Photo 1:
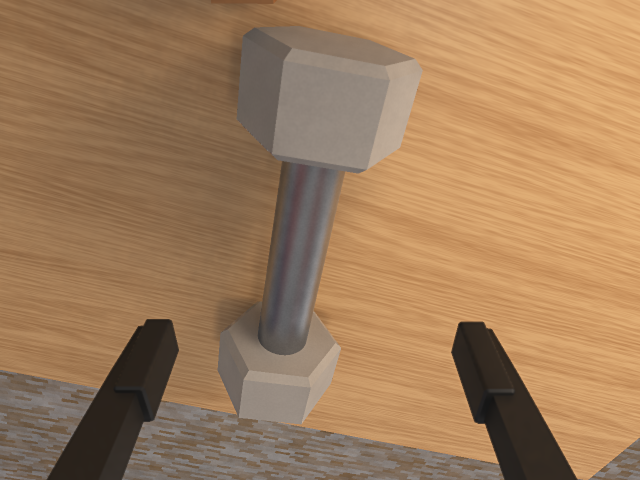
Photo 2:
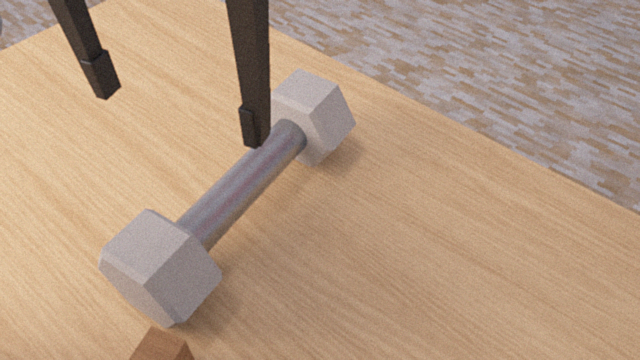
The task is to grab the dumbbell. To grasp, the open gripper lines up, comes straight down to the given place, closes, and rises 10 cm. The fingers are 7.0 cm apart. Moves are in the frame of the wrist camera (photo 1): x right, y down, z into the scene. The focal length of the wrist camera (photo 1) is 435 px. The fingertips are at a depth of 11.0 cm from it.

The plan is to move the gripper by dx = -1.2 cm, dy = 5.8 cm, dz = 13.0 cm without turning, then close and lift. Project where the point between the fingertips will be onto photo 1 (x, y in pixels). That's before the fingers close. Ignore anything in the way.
(296, 389)

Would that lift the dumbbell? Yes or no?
No
